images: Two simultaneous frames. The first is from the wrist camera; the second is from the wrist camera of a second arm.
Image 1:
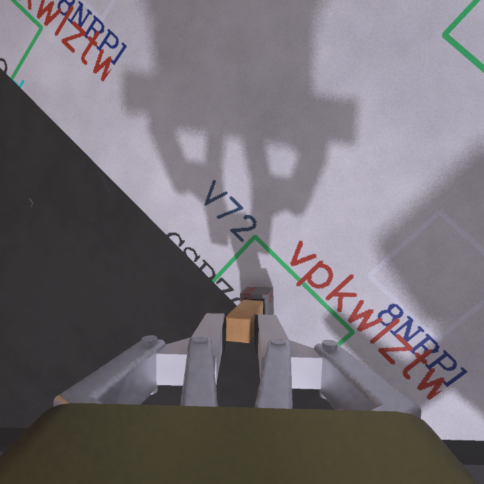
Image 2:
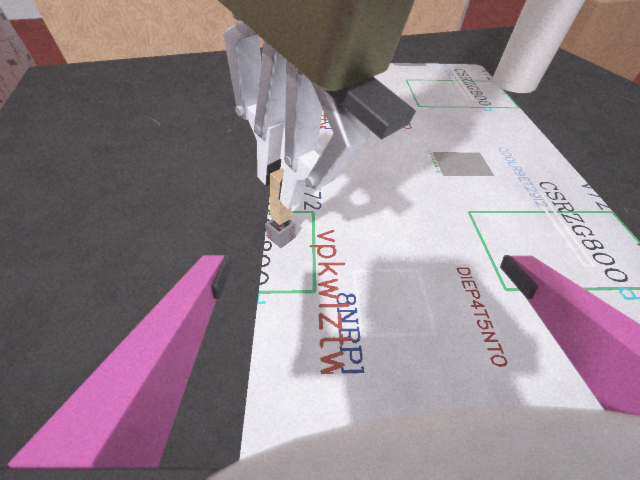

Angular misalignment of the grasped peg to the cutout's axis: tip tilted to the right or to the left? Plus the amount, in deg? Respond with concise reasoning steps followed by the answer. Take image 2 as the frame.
Tip at x=280, y=218
30 mm back along its center line: x=281, y=180
If it were straight, that would be at x=276, y=181
The difference has a component of 4.7 px to the right
At about 1.78 px/mm, that's 4.7 / 1.78 = 2.6 mm
Its back end leans asin(2.6 / 30) = 5° that way, so its tip points to the left
Final answer: 5 degrees left
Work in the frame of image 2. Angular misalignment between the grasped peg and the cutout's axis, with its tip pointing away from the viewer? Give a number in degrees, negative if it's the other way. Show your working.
Tip at x=280, y=218
30 mm back along its center line: x=281, y=180
If it were straight, that would be at x=276, y=181
The difference has a component of 0.2 px away from the viewer
At about 1.14 px/mm, that's 0.2 / 1.14 = 0.2 mm
Its back end leans asin(0.2 / 30) = 0° that way
Final answer: 0
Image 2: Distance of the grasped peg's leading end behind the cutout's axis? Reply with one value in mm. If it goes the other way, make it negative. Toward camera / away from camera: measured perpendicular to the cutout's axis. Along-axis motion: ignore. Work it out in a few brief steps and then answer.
Image 2: tip at x=280, y=218, cutout at x=280, y=223
Image 1: tip at x=253, y=310, cutout at x=254, y=308
Let g be the gap along the axis, d the offset away from image 2's camera, and s the offset to the right in image 2
s ≈ 0.6 mm
In image 2 it looks 3.1 mm out along the axis: 0.69 g + 0.73 d = 3.1
In image 1 it looks 0.2 mm across the axis (right is positive): -1.0 d = 0.2
Solving: g = 4.7 mm, d = -0.2 mm
Final answer: -0.2
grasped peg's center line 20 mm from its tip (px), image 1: x=244, y=320
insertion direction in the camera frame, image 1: [0.25, -0.14, 0.96]
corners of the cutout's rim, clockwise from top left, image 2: x=269, y=223, x=280, y=215, x=290, y=222, x=279, y=230
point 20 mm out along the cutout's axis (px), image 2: x=277, y=200
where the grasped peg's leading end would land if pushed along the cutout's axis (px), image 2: x=281, y=223
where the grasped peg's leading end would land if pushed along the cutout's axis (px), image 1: x=255, y=307
